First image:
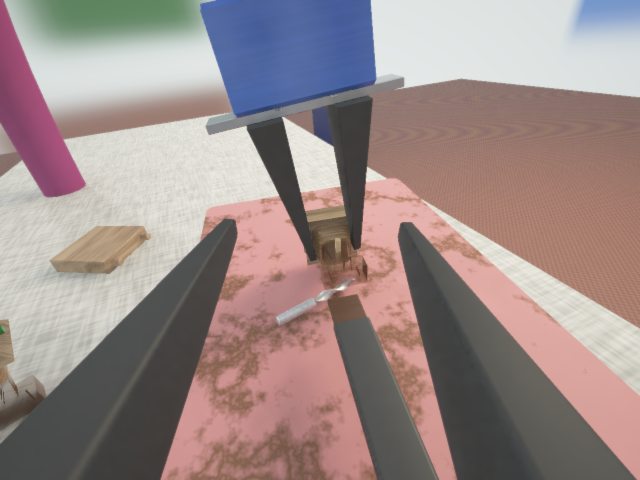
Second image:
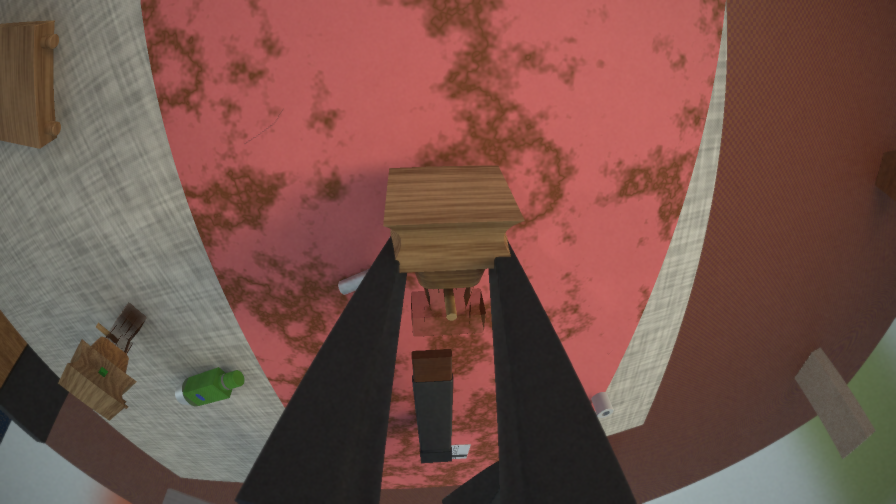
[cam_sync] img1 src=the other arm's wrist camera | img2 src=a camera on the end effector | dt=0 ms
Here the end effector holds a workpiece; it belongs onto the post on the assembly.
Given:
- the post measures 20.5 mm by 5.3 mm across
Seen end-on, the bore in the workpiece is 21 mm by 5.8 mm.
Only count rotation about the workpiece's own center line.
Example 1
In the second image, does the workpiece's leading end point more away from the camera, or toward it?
away
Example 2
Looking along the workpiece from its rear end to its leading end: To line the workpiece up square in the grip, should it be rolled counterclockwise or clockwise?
clockwise
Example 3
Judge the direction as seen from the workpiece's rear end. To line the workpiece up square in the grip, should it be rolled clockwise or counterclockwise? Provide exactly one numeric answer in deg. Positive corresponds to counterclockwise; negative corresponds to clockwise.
-6
